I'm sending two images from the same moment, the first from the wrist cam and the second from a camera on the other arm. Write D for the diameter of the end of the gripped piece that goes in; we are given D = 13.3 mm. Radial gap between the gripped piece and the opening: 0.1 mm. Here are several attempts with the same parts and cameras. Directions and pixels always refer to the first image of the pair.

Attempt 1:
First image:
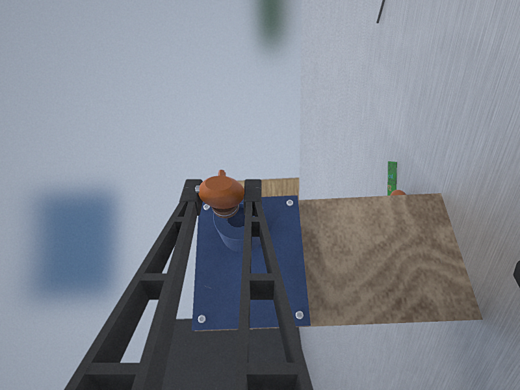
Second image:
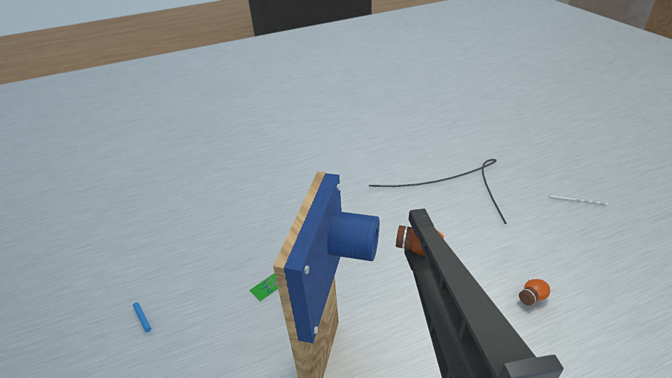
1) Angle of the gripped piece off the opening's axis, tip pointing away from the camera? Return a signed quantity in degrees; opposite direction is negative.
2.0
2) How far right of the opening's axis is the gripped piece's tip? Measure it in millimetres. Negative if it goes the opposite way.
-4.7

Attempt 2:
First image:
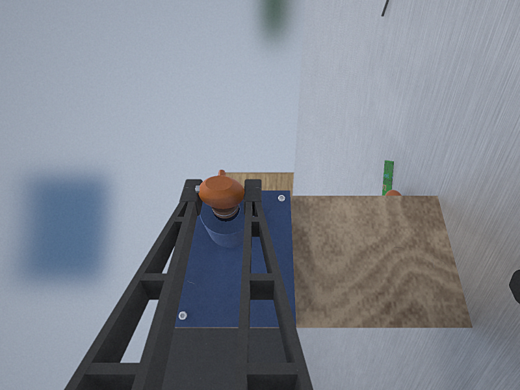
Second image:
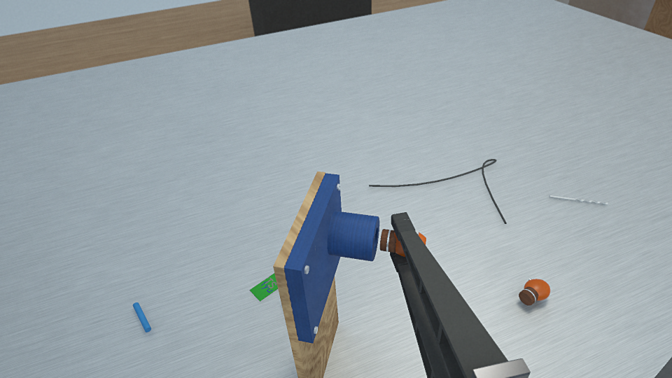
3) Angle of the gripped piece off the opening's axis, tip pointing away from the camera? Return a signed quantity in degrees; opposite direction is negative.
0.0
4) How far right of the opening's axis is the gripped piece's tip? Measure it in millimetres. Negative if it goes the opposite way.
0.0

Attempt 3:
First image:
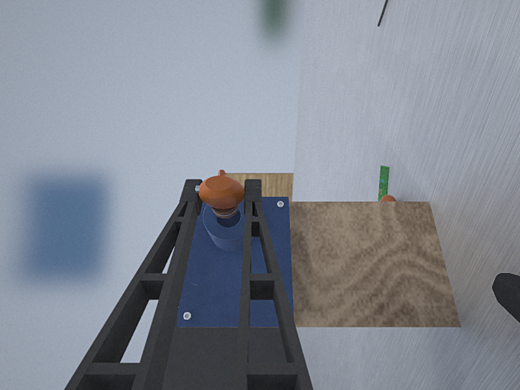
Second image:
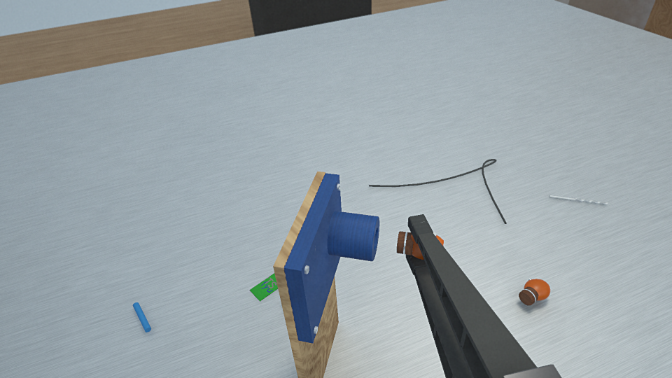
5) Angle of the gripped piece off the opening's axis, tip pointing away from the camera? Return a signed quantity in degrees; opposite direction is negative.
0.0
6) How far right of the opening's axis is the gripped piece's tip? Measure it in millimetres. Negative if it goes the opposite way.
0.0

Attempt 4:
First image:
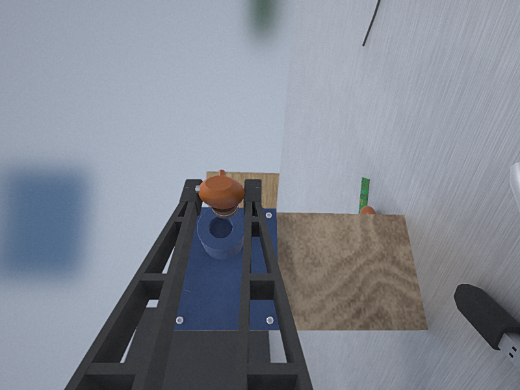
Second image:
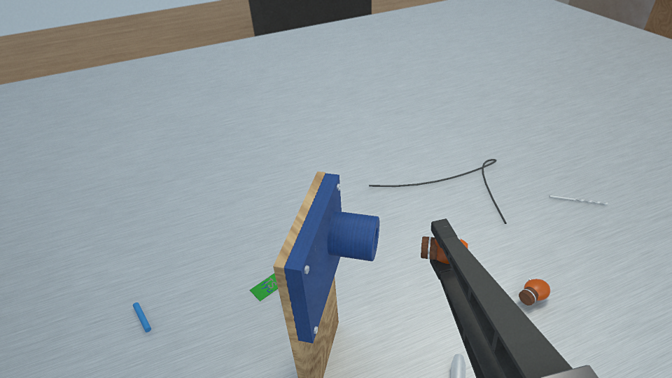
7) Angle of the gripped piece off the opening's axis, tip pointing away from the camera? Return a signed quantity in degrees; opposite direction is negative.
-1.0
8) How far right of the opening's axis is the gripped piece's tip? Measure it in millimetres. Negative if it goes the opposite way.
4.4

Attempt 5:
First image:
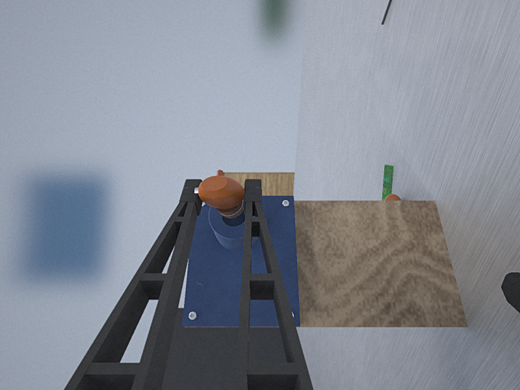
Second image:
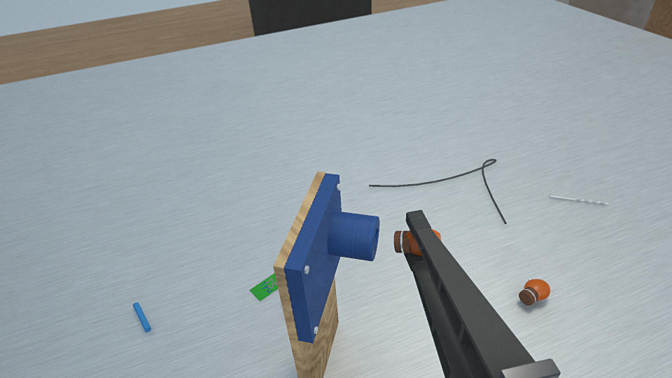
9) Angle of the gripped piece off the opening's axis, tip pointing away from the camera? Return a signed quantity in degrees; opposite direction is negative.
-3.3
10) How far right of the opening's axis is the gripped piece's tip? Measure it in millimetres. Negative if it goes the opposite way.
0.0
